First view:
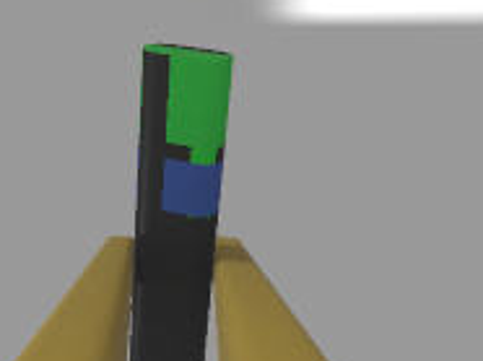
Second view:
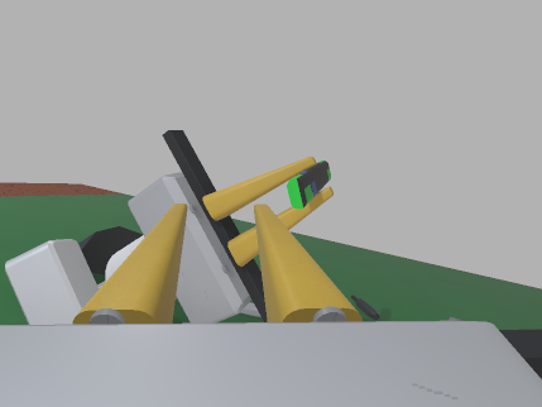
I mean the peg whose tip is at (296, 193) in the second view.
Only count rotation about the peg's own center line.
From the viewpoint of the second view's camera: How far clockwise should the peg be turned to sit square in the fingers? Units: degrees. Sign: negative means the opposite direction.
-18
